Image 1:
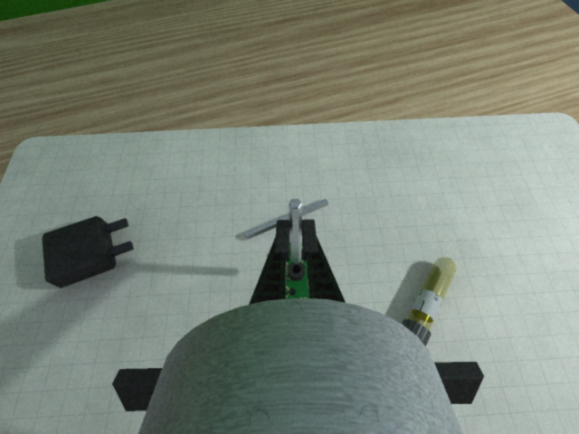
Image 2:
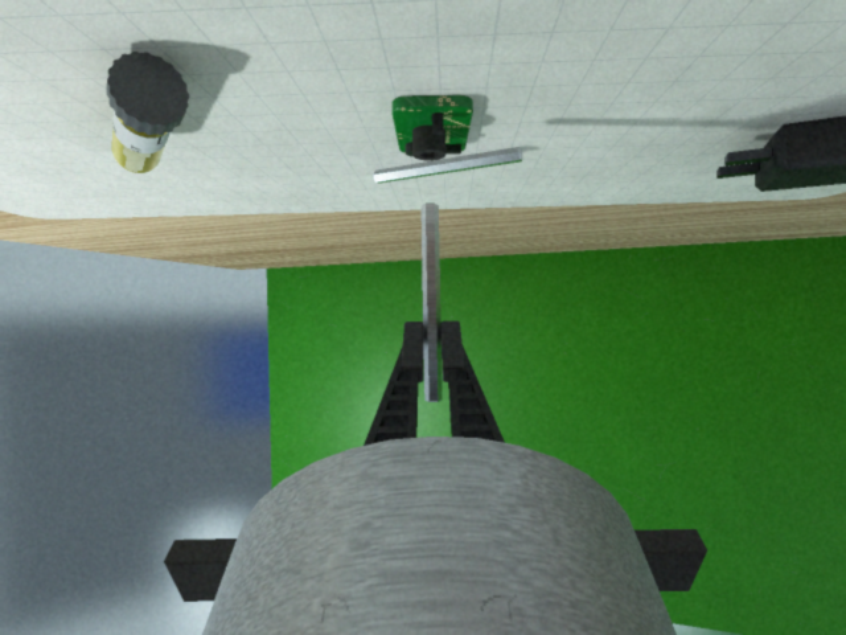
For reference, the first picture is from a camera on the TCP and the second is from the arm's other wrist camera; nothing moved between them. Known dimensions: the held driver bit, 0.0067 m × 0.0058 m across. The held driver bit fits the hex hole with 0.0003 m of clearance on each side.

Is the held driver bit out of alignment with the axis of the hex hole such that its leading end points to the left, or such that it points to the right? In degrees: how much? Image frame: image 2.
0°
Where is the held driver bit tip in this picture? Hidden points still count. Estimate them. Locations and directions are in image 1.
(296,259)
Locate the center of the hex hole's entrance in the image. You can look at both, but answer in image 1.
(296,269)
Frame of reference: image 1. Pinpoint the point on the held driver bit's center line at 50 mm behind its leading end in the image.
(295,226)
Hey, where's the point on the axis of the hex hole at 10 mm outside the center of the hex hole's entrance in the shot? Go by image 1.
(296,264)
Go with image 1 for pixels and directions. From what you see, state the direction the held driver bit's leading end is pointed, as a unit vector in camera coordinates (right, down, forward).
[0.00, 0.47, 0.88]
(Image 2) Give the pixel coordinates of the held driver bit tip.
(429,204)
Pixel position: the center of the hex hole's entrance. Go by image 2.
(429,155)
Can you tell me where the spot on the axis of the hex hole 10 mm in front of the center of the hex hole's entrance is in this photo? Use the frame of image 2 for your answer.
(429,181)
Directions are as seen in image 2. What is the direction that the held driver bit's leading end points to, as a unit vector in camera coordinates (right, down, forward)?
[-0.02, -1.00, -0.02]
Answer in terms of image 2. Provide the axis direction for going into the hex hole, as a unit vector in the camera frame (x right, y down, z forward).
[-0.02, -1.00, -0.02]
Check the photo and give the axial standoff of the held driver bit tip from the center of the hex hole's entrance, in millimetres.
18.7 mm
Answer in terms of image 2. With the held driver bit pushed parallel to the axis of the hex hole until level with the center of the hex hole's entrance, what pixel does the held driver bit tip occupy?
(428,155)
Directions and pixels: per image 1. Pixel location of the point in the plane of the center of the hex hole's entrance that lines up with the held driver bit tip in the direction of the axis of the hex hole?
(296,268)
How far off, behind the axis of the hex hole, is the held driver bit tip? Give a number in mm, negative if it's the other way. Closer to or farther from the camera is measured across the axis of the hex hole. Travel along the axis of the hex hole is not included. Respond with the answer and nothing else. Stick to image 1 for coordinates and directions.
0.1
